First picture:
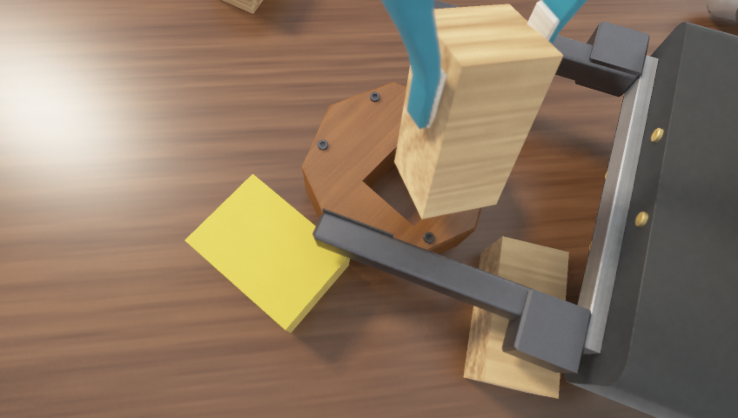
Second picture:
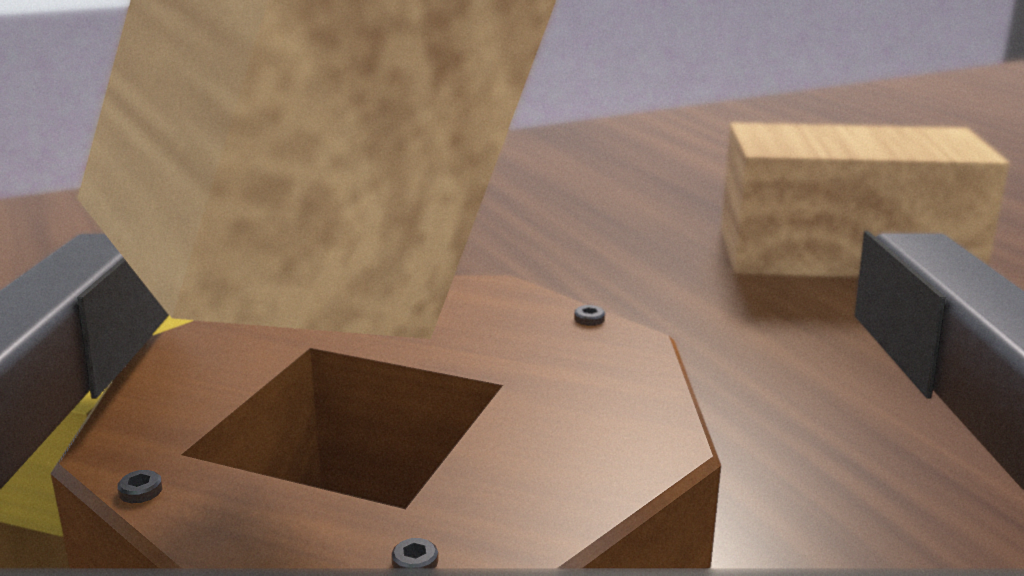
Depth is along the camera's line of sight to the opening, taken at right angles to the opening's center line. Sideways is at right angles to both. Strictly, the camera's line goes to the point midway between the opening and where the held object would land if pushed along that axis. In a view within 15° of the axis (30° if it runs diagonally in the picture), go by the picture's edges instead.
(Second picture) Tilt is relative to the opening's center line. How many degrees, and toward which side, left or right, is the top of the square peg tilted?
21 degrees, right

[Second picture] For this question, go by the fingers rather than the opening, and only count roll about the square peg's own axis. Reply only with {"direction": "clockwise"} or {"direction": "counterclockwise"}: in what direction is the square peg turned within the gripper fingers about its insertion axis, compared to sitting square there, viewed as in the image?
{"direction": "clockwise"}

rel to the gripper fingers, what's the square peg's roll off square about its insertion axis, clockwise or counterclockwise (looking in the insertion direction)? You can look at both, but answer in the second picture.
clockwise

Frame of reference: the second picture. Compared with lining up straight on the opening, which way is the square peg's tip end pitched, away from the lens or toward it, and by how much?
Toward the lens, 4°

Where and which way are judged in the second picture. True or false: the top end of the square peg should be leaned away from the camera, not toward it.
False

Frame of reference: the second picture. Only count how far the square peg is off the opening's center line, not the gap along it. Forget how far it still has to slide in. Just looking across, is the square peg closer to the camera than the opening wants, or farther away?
closer

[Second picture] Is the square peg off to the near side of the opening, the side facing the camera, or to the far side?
near

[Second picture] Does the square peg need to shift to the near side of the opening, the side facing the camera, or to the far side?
far

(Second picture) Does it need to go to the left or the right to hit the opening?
right

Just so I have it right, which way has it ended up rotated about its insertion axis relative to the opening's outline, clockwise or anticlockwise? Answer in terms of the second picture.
Clockwise
